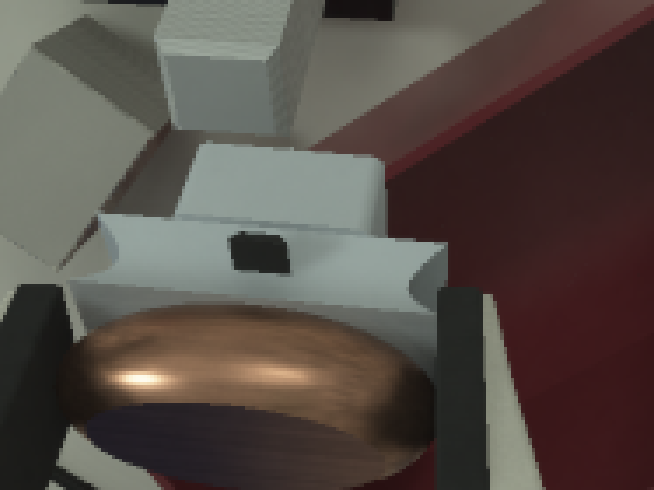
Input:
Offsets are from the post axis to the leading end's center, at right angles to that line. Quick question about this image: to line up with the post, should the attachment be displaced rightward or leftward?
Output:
It should be displaced leftward.

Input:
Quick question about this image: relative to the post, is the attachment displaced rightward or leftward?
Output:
It's displaced rightward.

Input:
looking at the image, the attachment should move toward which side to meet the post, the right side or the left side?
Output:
the left side

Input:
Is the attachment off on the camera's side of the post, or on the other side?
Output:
the other side

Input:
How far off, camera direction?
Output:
4.3 mm too far from the camera.
